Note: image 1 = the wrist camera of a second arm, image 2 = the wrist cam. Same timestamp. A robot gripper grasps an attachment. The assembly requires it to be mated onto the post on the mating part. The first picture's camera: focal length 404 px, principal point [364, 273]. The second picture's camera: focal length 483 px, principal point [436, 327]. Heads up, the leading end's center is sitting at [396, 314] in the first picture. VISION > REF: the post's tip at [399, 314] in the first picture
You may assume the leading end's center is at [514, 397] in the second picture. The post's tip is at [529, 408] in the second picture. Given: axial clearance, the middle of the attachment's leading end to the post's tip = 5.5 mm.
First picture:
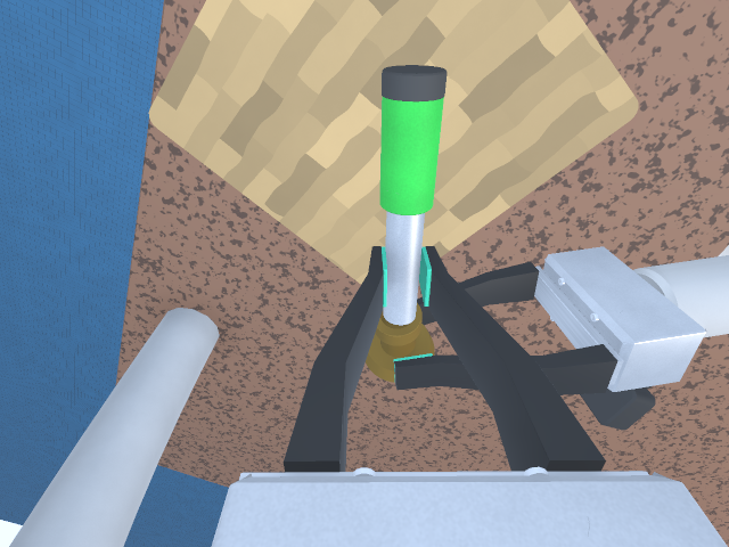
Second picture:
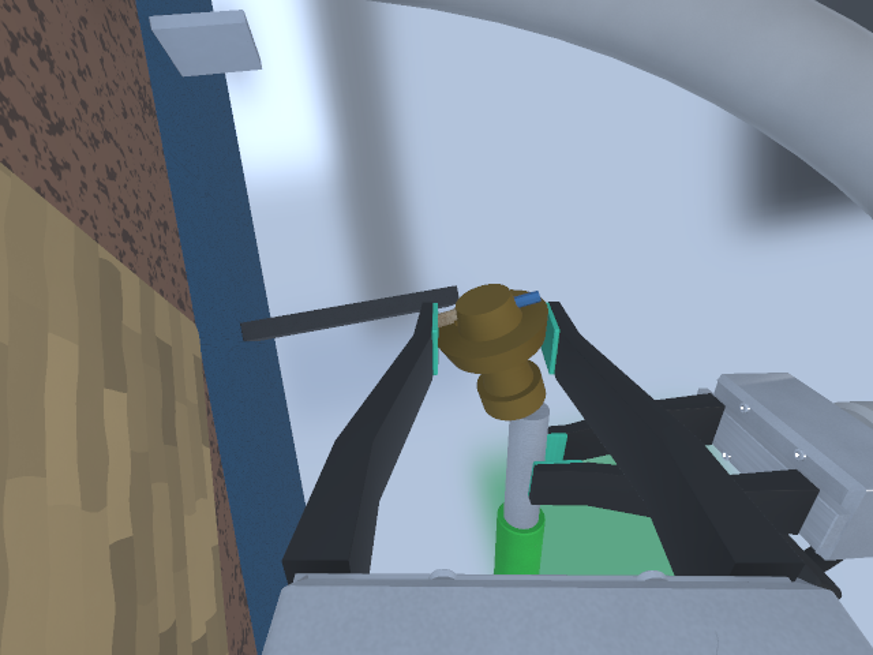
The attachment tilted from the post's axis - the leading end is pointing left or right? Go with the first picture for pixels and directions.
Left
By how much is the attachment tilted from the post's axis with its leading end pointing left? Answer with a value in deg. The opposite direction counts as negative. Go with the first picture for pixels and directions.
3
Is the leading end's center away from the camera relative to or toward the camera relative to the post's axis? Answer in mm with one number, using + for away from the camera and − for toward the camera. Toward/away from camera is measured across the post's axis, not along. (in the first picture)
7
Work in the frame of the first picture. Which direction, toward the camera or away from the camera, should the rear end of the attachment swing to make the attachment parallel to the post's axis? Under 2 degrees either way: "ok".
Toward
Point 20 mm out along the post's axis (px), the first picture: [397, 343]
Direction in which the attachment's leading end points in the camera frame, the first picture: [-0.08, -0.61, -0.79]
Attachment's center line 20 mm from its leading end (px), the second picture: [502, 359]
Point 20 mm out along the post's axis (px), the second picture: [533, 366]
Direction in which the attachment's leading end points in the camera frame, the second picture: [0.31, 0.80, 0.51]
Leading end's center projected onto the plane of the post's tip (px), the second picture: [513, 409]
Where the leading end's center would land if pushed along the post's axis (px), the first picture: [397, 305]
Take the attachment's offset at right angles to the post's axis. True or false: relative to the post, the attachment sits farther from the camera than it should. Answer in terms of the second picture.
False
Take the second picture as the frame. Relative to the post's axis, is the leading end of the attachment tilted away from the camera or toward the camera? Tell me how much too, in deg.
Away, 10 degrees
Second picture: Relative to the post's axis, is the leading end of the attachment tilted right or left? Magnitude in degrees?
Right, 16 degrees
